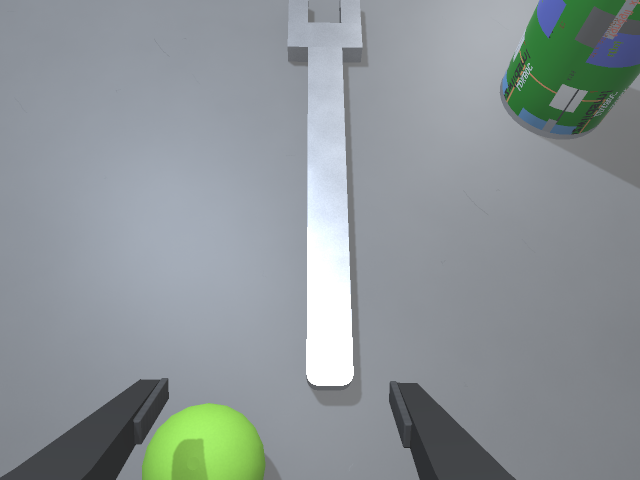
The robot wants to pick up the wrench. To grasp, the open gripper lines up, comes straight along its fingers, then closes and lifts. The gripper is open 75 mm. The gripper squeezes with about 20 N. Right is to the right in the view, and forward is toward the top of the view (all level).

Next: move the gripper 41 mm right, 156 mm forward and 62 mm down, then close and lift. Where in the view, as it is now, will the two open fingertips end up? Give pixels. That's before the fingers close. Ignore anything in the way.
(299, 132) and (427, 135)

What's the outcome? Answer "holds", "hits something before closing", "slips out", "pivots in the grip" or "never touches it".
holds

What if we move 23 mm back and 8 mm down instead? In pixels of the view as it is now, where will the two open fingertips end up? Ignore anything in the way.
(165, 463) and (389, 465)
